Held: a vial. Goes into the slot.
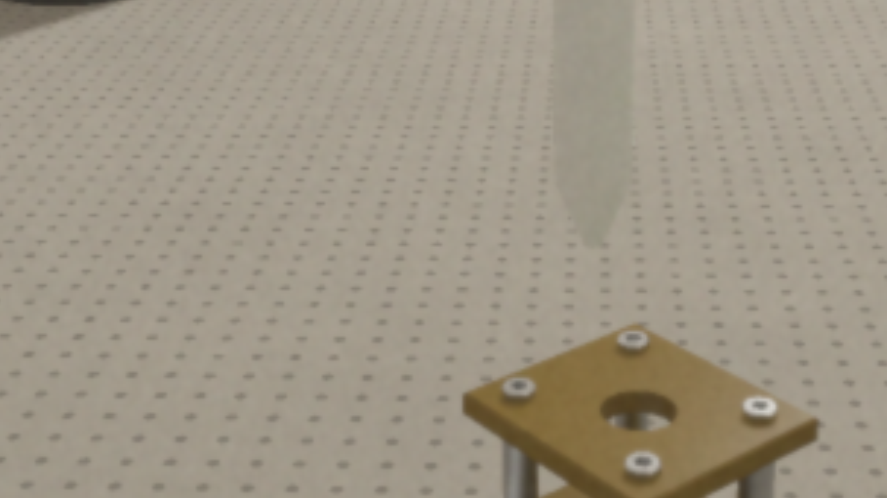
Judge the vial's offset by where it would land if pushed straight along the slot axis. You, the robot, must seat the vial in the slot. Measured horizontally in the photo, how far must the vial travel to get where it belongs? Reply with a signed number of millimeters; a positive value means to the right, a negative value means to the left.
+6 mm
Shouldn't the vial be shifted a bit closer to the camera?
No
